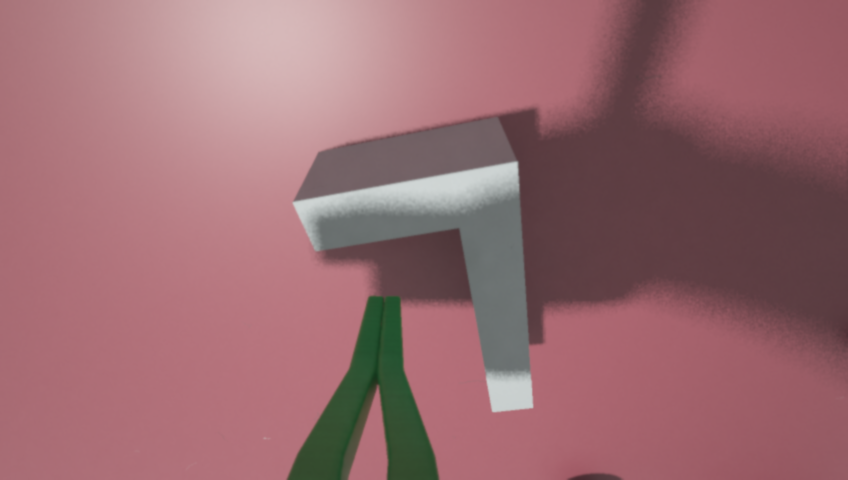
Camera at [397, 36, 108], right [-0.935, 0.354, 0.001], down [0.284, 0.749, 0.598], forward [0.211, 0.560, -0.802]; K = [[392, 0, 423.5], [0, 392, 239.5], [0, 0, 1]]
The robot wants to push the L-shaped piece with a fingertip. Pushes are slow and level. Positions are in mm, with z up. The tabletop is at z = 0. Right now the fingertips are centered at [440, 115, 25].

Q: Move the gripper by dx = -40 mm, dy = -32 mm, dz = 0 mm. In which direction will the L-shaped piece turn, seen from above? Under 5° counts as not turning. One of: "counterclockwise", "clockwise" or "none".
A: clockwise

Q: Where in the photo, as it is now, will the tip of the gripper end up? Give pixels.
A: [482, 178]

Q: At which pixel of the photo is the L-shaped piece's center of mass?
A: [468, 263]

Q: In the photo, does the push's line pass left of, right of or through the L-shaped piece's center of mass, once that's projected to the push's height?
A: Left of it
